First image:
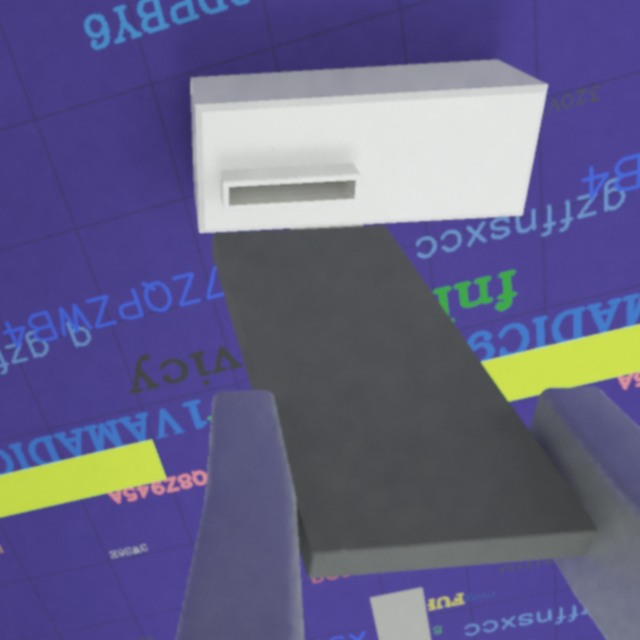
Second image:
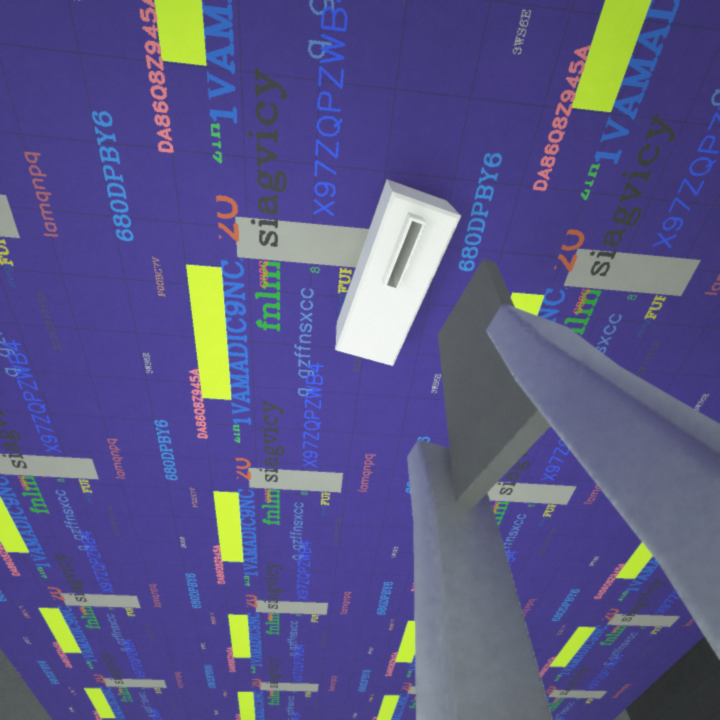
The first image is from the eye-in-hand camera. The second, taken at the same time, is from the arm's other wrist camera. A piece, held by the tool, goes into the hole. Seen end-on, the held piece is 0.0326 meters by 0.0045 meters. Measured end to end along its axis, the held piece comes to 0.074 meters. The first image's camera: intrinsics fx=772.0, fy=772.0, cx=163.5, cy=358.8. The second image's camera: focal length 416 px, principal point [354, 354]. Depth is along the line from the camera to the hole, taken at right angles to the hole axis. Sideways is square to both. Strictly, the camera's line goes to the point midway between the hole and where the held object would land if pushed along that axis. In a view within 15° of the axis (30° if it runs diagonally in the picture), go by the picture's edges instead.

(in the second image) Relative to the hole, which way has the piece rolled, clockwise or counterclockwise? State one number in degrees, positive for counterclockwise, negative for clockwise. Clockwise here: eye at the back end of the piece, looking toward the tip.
-3
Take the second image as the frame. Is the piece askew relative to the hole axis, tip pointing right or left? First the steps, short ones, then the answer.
Tip at [464, 300]
50 mm back along its center line: [485, 389]
If it were straight, that would be at [512, 382]
The difference has a component of 26.7 px left
At about 4.09 px/mm, that's 26.7 / 4.09 = 6.5 mm
Its back end leans asin(6.5 / 50) = 7° that way, so its tip points right
So: Right
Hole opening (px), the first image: [291, 192]
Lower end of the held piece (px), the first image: [298, 239]
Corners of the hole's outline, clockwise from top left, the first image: [228, 186], [356, 179], [354, 199], [228, 206]
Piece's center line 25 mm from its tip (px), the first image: [333, 312]
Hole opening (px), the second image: [403, 256]
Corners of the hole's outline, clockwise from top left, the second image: [412, 220], [422, 224], [396, 288], [386, 285]
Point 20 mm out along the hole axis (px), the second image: [409, 270]
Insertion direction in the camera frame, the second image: [-0.01, -0.53, 0.85]
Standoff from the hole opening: 60.7 mm
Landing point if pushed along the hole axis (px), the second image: [434, 248]
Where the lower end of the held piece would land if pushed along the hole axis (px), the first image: [260, 147]
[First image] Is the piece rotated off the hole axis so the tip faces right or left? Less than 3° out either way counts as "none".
none
